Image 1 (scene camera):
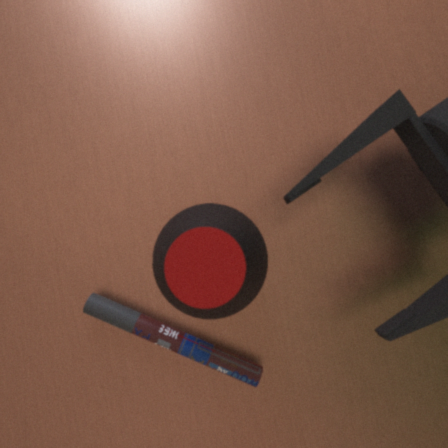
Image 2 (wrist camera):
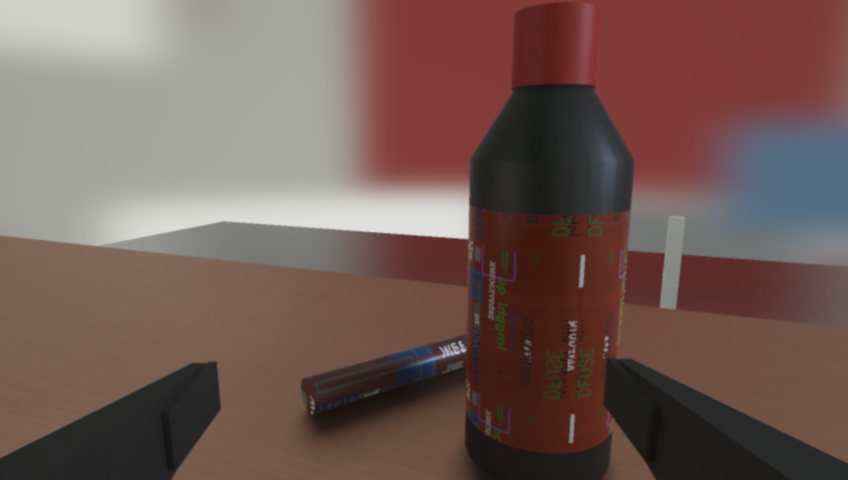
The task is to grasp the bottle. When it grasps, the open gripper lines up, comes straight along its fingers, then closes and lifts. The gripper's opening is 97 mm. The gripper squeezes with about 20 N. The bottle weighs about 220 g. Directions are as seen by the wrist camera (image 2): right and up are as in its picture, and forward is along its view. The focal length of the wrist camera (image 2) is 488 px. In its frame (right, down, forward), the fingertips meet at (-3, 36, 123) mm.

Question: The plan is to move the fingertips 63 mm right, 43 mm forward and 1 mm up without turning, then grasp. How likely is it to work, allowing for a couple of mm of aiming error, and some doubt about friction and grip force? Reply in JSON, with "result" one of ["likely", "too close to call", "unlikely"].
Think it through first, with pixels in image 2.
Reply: Open fingertips: (458, 345) and (740, 342)
Their height above the table: 49 mm
Way in: clear.
The fingers overlap it by 10 mm from their tips.
They only catch its edge, so the first finger pushes it aside.
Answer: {"result": "unlikely"}

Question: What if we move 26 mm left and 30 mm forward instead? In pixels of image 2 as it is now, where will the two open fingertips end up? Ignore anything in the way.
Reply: (176, 356) and (487, 353)

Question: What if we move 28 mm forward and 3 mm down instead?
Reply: (257, 368) and (570, 365)

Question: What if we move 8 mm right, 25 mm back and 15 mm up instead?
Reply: (207, 346) and (688, 342)

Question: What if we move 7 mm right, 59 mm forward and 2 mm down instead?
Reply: (303, 342) and (563, 339)

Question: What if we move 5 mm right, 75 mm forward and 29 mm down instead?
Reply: (310, 401) and (549, 399)
